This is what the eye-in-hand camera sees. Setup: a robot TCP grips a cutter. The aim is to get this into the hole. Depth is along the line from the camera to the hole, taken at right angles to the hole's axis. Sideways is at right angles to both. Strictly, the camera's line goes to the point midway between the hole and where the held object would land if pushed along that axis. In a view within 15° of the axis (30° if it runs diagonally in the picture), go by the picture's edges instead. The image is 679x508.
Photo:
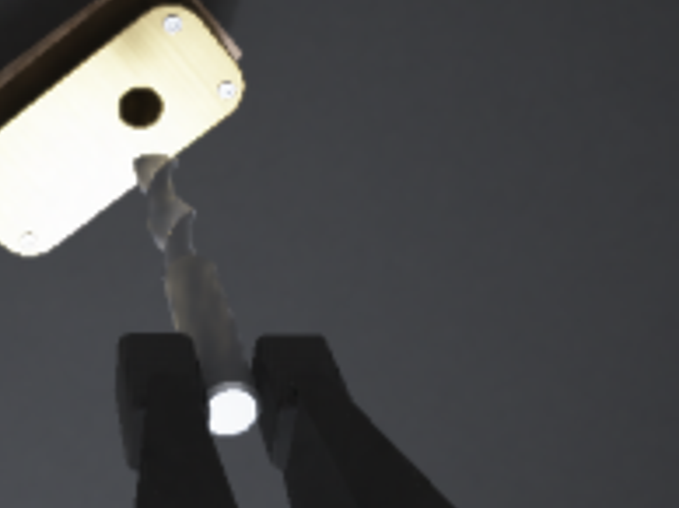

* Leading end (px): (154, 162)
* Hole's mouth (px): (140, 108)
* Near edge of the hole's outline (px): (134, 89)
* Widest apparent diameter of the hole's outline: 42 px
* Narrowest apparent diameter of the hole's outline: 39 px
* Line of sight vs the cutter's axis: 25 deg
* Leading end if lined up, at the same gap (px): (155, 152)
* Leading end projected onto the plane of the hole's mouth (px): (139, 116)
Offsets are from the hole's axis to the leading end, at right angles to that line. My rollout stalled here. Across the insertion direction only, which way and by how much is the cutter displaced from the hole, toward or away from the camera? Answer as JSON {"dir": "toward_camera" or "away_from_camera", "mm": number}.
{"dir": "away_from_camera", "mm": 1.9}
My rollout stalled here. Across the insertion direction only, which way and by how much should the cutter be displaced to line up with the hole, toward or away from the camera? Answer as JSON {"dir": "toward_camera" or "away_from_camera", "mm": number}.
{"dir": "toward_camera", "mm": 1.9}
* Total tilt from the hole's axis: 0 deg
